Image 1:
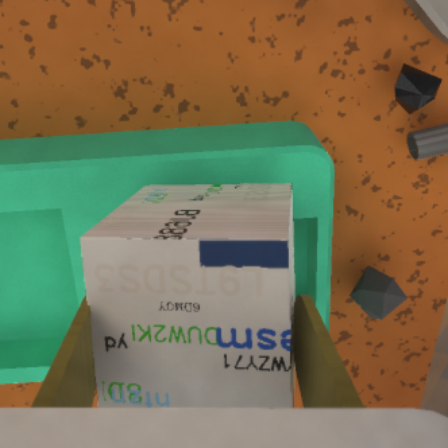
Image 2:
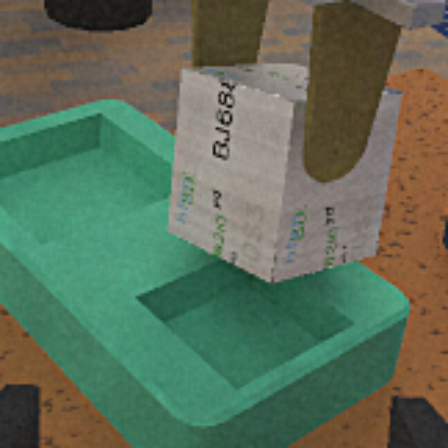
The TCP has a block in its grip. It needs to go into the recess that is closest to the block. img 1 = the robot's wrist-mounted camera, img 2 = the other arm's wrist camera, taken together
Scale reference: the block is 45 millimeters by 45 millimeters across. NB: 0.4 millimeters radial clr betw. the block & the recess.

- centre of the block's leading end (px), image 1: x=220, y=254
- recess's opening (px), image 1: x=249, y=280
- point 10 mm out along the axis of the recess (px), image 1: x=253, y=298
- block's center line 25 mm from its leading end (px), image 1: x=206, y=287
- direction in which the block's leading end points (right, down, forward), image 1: [0.19, -0.20, 0.96]
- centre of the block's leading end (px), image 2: x=271, y=243
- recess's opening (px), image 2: x=244, y=310
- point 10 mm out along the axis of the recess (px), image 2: x=248, y=283
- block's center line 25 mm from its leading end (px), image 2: x=281, y=164
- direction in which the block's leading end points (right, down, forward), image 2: [-0.10, 0.95, 0.29]
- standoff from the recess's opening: 11 mm
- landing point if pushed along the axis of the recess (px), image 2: x=267, y=272
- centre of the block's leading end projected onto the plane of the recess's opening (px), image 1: x=219, y=236

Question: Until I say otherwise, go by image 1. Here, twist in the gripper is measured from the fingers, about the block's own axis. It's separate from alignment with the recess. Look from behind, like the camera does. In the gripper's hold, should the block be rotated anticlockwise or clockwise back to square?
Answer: It should be rotated clockwise by 4 degrees.

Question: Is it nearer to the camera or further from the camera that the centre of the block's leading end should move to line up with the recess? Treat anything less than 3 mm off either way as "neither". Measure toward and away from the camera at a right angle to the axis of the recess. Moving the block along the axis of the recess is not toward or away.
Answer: further

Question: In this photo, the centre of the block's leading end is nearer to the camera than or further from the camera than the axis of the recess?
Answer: nearer

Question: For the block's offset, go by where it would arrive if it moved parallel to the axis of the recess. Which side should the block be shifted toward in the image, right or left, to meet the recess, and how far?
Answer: Right, 8 mm

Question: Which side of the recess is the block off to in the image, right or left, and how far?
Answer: Left, 8 mm

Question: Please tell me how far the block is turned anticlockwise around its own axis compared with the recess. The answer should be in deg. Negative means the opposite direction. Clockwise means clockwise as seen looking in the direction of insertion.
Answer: 1

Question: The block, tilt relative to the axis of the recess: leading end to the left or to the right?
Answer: right

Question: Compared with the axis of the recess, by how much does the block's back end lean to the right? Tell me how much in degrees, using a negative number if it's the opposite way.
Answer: -10

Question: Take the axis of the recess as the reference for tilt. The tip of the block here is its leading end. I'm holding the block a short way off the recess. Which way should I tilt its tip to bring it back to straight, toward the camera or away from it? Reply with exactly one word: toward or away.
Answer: toward
